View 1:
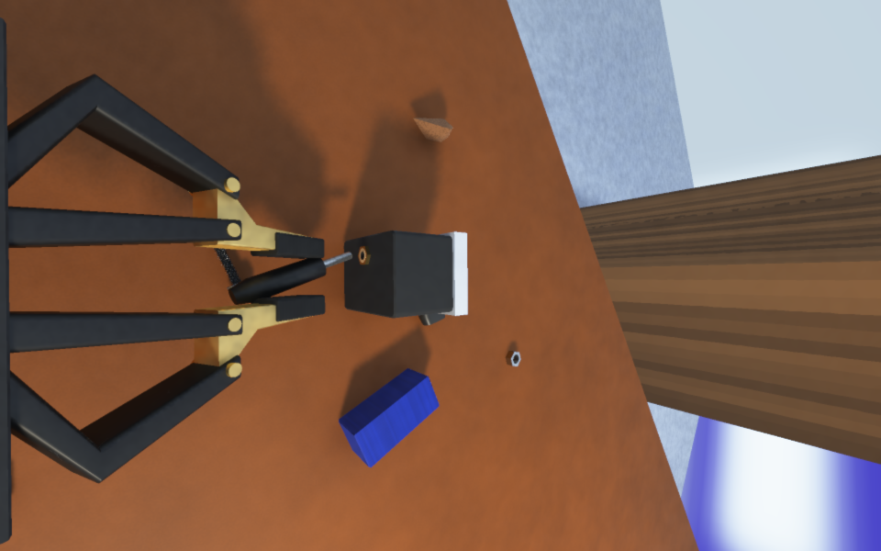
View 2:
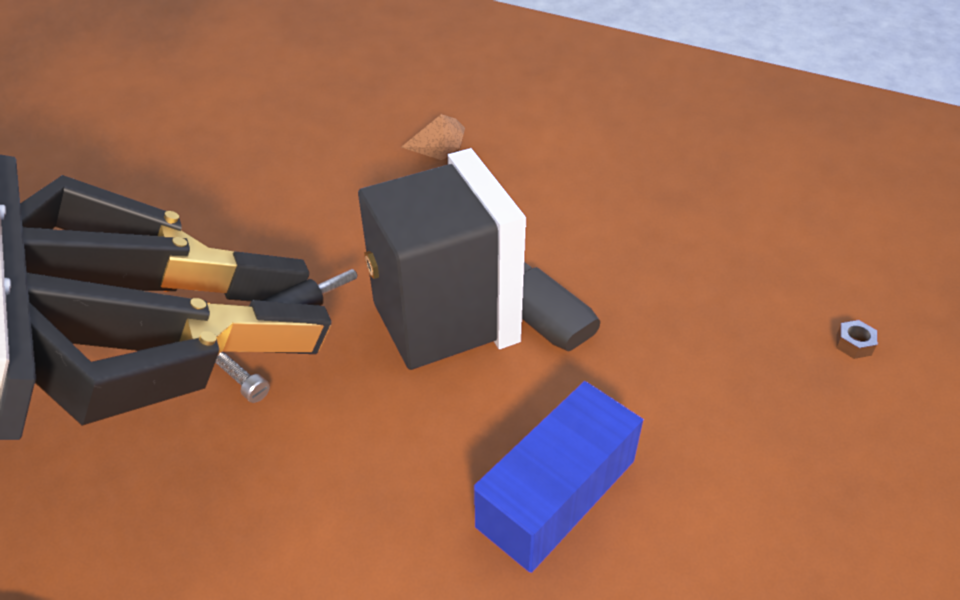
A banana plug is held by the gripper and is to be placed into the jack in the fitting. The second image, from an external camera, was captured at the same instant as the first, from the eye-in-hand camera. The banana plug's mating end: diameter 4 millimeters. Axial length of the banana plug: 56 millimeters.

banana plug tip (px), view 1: (350, 254)
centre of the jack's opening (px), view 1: (362, 255)
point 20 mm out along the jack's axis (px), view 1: (324, 254)
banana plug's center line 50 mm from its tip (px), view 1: (249, 290)
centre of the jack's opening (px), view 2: (369, 265)
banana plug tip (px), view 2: (355, 273)
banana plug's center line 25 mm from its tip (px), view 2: (298, 300)
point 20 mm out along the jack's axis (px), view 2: (316, 281)
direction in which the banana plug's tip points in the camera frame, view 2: [0.71, -0.39, 0.59]
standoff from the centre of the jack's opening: 5.6 mm
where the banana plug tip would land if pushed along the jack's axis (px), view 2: (369, 269)
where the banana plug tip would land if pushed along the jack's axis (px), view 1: (360, 255)
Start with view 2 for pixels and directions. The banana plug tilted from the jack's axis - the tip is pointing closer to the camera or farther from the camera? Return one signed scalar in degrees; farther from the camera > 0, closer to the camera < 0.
20
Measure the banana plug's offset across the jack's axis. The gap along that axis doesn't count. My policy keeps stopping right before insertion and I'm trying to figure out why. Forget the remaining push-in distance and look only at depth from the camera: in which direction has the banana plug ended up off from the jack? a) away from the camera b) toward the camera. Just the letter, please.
a
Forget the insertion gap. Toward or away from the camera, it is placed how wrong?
Too far away from the camera
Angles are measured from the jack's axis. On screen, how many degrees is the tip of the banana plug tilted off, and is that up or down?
7°, up
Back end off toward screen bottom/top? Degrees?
Toward screen bottom, 7°
